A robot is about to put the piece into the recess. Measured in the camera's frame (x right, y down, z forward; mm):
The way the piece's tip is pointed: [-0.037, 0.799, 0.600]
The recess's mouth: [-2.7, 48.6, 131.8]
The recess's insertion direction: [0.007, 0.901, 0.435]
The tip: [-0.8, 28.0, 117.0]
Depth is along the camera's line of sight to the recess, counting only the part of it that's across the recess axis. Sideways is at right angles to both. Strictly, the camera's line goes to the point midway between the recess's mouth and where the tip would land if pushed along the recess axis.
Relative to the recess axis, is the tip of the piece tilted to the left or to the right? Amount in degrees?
2° left

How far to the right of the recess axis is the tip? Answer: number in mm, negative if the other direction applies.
+2.0

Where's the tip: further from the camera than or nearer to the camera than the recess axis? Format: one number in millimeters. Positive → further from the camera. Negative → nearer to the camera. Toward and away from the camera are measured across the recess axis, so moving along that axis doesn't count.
-4.5

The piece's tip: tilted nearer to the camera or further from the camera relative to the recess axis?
further
